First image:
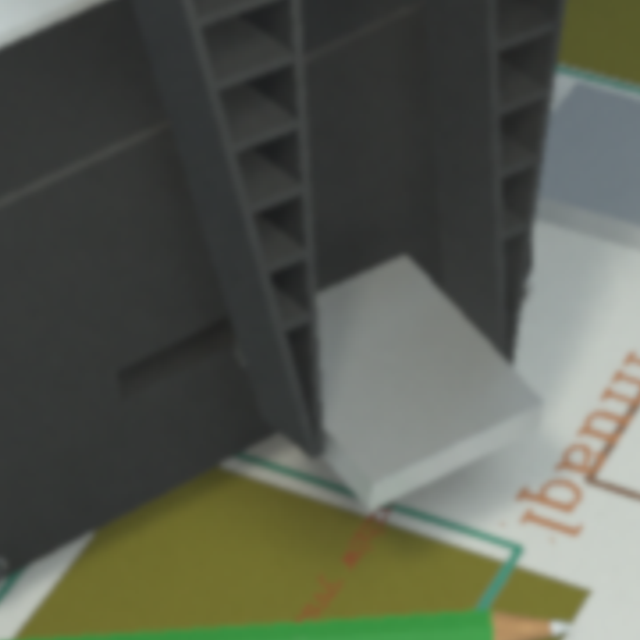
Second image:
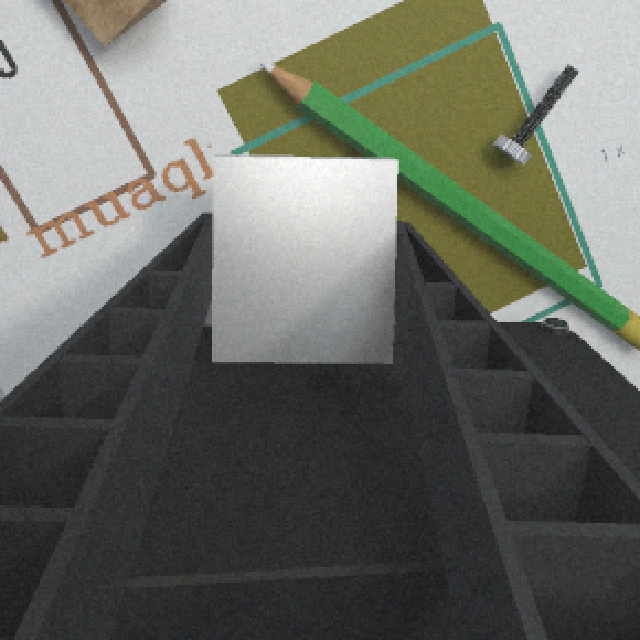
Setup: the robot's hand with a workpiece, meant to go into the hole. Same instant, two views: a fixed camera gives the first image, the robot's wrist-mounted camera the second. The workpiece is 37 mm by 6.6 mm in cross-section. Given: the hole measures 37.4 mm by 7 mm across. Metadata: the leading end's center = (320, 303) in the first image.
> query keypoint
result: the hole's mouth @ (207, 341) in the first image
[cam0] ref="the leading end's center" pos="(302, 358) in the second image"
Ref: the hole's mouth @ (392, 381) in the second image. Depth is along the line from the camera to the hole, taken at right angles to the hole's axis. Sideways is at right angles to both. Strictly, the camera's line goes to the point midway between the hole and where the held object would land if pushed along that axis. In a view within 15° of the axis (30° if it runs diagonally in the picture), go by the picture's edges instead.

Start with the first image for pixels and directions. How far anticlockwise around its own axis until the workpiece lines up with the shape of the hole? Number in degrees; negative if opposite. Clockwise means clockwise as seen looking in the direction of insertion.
+5
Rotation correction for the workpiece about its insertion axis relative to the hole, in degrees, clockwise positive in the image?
-5
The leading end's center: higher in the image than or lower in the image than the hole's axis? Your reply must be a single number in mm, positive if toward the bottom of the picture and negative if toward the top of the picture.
-18.8
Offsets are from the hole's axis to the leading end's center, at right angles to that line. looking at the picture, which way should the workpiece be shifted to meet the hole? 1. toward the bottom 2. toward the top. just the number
1
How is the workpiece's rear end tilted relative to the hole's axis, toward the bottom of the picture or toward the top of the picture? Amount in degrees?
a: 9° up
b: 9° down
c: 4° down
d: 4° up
c
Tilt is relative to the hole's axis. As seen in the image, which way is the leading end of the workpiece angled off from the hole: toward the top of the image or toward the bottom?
top
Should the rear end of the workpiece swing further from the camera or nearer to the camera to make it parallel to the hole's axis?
nearer
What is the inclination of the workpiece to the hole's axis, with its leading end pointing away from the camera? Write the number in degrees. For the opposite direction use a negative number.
-7
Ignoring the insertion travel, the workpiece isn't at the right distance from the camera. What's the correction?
Bring it closer to the camera.
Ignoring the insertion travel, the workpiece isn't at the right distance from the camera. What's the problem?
It's too far from the camera.
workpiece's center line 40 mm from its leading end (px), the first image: (451, 447)
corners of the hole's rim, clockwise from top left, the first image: (117, 372), (292, 282), (295, 312), (121, 401)
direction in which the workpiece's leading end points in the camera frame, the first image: [-0.59, -0.50, 0.64]
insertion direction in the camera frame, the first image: [-0.58, -0.38, 0.72]
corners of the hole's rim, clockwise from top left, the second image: (305, 374), (469, 371), (480, 387), (308, 391)
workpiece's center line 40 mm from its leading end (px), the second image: (306, 167)
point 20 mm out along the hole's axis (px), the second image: (397, 294)
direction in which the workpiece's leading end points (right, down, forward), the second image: [-0.02, 1.00, 0.06]
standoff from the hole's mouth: 7.1 mm
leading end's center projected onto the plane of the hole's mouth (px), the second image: (301, 389)
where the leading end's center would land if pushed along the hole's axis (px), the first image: (299, 283)
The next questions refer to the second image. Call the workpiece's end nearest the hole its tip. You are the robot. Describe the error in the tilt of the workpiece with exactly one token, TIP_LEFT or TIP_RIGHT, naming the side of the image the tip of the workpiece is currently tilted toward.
TIP_RIGHT
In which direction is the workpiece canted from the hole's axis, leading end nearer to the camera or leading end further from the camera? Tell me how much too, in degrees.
nearer, 8°
